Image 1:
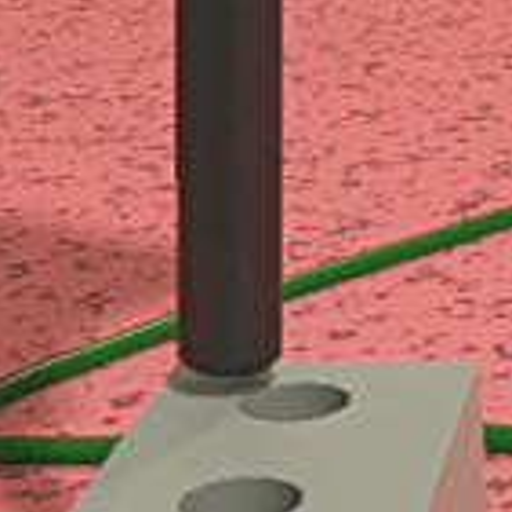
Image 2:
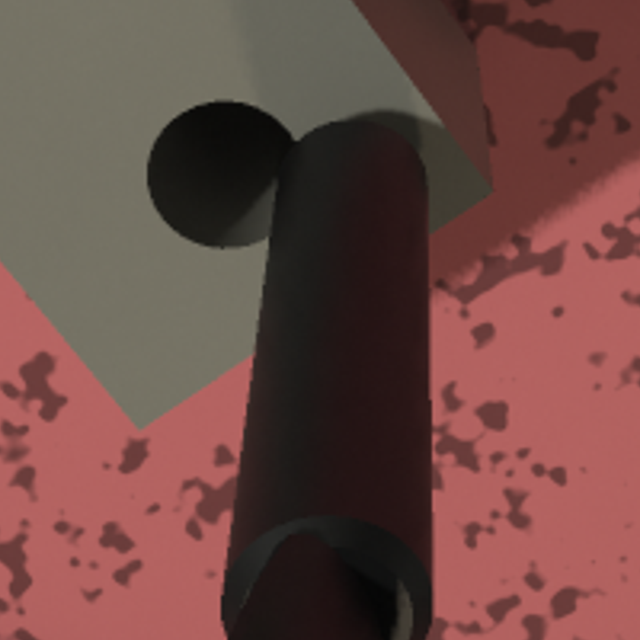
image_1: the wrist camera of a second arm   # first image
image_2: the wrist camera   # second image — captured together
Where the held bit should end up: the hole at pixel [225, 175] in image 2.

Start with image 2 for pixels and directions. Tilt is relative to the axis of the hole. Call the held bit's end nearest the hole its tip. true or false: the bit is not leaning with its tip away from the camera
true
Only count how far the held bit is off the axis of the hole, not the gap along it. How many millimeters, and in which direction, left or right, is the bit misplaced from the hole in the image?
9.4 mm, right
